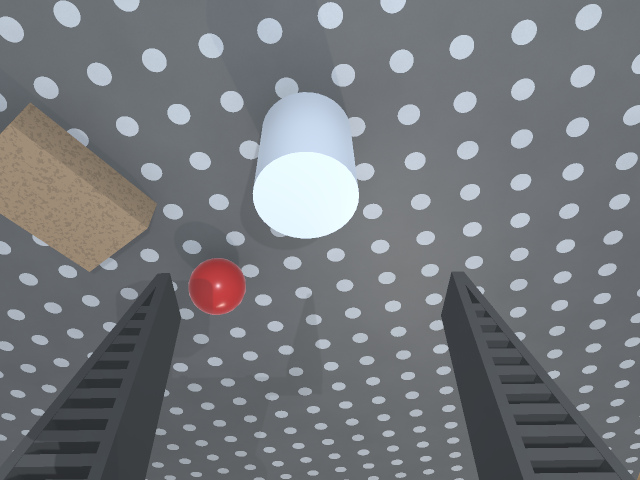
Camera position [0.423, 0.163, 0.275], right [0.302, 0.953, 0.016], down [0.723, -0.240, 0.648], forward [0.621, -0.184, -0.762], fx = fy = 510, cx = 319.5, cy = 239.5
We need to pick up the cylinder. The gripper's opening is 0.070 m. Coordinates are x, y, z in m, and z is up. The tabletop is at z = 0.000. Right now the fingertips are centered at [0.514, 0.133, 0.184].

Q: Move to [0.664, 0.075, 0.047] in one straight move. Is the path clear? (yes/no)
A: yes

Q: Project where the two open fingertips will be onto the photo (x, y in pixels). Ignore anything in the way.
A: [246, 312] and [351, 311]
